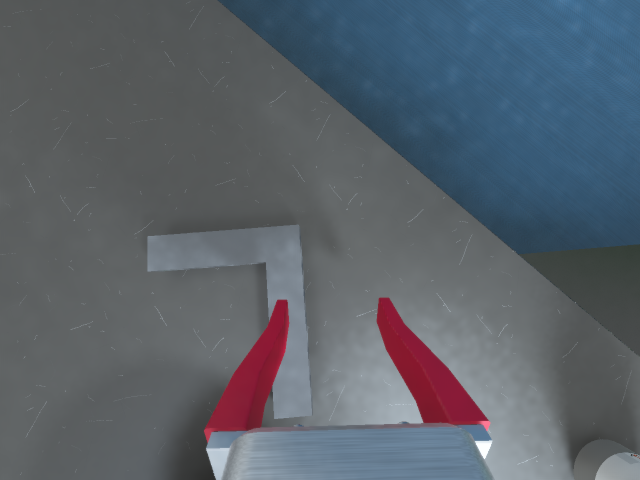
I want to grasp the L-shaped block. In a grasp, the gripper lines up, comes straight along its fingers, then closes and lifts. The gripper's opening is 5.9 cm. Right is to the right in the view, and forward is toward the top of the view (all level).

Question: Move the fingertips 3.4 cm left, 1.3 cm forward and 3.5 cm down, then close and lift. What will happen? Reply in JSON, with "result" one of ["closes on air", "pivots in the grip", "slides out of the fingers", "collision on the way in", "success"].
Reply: {"result": "success"}

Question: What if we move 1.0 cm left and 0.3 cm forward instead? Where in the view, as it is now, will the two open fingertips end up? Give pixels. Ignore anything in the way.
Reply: (274, 307) and (363, 305)
